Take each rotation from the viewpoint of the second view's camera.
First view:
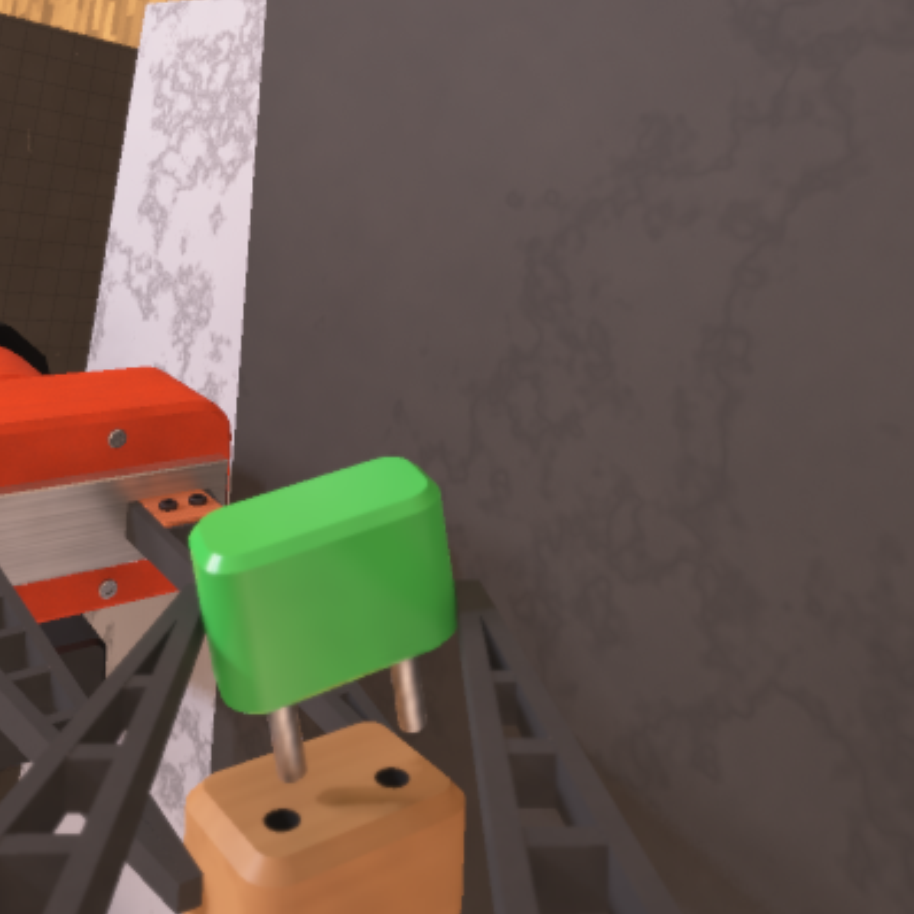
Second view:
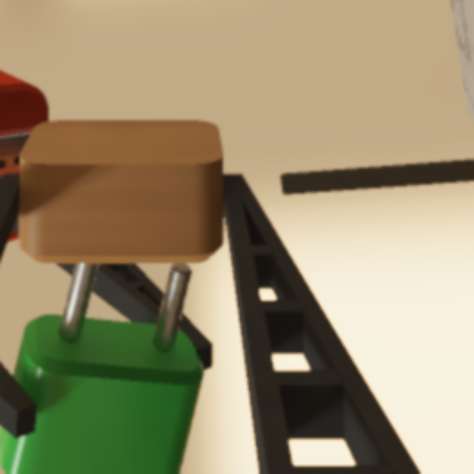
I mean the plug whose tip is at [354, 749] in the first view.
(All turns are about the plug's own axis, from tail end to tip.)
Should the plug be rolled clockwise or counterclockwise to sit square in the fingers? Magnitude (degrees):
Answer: 21 degrees counterclockwise
